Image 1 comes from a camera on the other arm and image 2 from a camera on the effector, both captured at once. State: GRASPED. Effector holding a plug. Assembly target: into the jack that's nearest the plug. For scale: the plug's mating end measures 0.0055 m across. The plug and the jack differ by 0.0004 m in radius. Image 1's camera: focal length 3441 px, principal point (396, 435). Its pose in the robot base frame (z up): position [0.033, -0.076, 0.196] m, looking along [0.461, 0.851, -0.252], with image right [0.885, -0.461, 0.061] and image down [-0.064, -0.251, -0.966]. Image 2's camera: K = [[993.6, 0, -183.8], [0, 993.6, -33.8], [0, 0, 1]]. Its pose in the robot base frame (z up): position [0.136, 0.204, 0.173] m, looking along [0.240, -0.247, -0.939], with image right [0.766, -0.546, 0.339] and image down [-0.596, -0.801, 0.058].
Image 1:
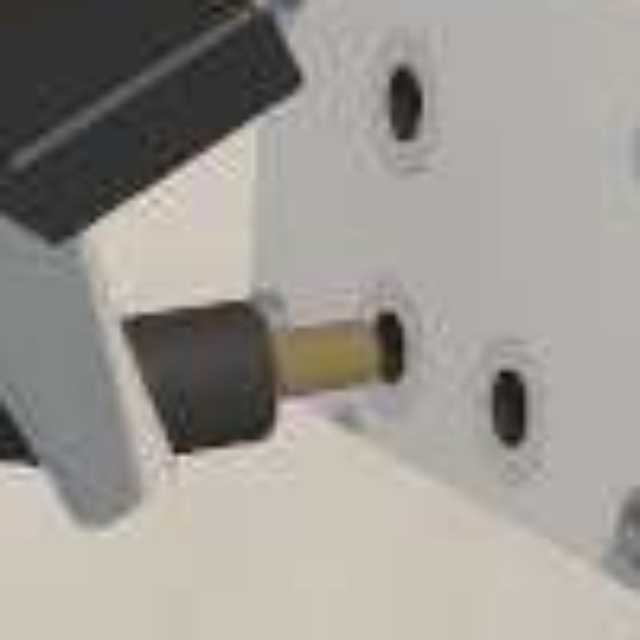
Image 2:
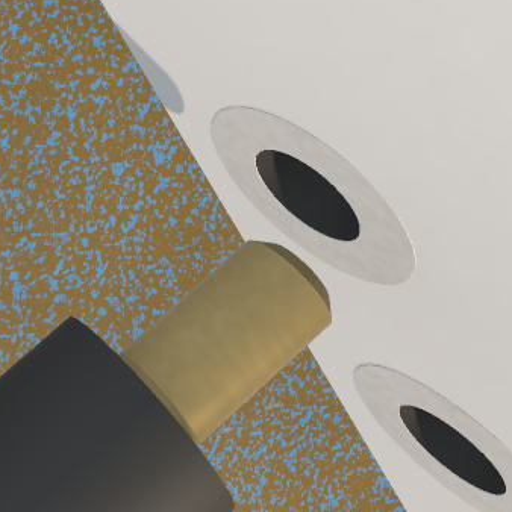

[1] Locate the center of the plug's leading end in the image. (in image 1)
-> (370, 350)

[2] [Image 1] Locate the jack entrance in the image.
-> (389, 348)

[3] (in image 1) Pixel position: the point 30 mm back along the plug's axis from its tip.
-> (24, 407)

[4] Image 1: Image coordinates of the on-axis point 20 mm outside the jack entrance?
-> (165, 361)

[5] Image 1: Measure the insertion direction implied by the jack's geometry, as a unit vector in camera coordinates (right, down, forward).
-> [0.89, -0.06, 0.46]

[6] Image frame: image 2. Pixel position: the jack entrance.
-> (306, 194)

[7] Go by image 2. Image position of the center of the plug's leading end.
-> (298, 272)

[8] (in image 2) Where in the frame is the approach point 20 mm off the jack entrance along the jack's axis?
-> (43, 458)

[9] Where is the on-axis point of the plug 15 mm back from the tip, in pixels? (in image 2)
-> (88, 460)

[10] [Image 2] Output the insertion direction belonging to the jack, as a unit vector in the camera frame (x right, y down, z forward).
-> [0.77, -0.60, 0.24]

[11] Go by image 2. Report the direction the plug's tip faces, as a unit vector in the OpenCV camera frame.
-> [0.79, -0.60, 0.15]

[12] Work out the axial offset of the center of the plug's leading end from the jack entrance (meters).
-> 0.0031 m

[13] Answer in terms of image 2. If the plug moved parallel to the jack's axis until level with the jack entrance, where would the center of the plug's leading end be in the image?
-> (335, 233)

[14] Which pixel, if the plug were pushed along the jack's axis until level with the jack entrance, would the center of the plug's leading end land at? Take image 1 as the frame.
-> (404, 348)

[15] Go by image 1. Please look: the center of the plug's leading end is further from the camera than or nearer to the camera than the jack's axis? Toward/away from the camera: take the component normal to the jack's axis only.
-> nearer

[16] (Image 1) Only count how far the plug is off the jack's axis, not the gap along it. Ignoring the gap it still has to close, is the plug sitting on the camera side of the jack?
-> Yes

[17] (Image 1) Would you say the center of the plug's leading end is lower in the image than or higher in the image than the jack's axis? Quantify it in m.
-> lower, 0.0001 m

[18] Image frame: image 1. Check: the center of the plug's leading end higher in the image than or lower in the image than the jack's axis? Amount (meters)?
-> lower, 0.0001 m

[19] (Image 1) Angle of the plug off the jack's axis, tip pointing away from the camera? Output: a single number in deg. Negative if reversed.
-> -1

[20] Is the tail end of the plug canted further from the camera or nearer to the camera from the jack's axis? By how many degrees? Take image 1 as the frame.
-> further, 1°

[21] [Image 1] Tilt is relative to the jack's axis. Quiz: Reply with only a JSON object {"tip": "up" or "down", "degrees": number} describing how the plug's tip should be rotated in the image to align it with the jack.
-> {"tip": "down", "degrees": 5}

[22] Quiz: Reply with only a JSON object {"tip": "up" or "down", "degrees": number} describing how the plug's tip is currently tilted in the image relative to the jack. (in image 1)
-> {"tip": "up", "degrees": 5}

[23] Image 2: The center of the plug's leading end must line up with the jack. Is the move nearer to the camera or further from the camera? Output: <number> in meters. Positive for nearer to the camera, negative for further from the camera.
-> 0.0014

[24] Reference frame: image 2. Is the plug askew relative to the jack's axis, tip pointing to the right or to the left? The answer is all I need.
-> right

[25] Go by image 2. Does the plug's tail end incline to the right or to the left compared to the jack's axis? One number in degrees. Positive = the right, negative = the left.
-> -3
